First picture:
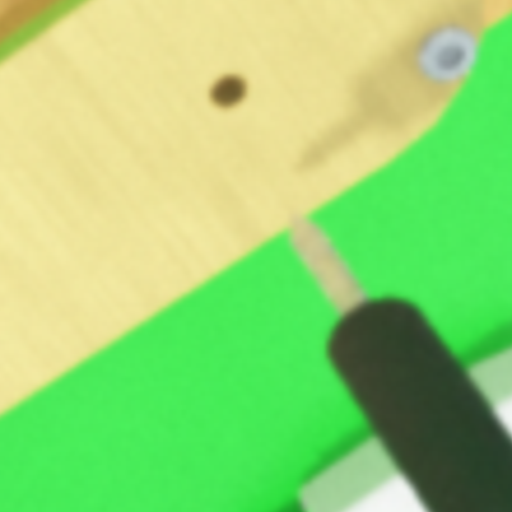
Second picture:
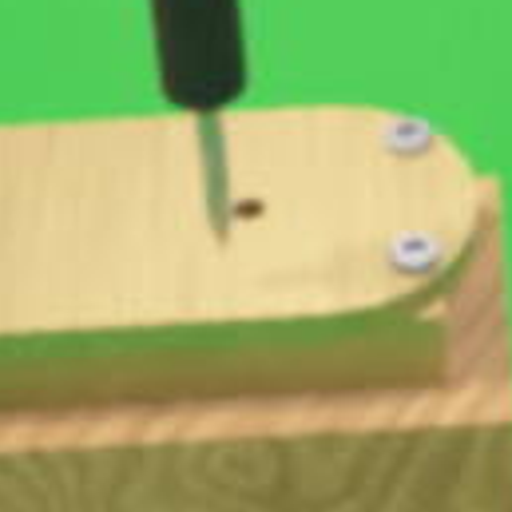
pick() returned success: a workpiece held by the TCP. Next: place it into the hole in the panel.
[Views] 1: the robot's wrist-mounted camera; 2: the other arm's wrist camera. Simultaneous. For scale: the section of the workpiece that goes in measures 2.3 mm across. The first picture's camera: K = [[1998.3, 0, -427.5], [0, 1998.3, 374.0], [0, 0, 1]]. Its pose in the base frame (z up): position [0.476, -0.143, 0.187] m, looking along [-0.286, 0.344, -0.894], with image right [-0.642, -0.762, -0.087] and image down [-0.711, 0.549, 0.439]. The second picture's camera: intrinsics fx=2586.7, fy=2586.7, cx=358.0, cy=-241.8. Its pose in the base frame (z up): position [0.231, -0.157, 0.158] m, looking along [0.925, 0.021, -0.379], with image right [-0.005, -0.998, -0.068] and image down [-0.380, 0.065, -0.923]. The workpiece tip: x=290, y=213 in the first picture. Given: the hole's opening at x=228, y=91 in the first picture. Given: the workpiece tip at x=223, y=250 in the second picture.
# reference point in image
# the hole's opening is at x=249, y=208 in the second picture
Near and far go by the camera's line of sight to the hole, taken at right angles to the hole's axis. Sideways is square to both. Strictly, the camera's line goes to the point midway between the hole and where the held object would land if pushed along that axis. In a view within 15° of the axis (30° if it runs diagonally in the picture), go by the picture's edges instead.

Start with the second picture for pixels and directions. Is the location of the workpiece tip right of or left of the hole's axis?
left
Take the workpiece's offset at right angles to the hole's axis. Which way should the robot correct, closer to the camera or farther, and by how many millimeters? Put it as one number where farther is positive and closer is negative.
+9.2 mm
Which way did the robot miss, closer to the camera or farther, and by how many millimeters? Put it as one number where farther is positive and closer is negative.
-9.2 mm
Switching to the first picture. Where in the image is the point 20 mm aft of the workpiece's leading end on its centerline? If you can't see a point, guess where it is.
x=391, y=360
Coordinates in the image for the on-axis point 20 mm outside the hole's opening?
x=317, y=221
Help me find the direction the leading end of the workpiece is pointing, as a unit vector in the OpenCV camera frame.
[-0.04, -0.55, 0.83]
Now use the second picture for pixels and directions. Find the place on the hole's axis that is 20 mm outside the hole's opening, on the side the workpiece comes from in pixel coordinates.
x=227, y=18
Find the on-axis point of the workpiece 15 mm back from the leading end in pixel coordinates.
x=207, y=106
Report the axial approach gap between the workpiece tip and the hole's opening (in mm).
4.0 mm
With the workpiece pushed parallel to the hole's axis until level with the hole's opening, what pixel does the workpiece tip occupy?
x=228, y=287
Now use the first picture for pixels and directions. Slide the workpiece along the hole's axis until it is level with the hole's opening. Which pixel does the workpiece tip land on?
x=274, y=188
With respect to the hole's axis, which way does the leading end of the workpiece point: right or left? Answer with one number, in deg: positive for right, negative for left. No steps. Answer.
-0.5
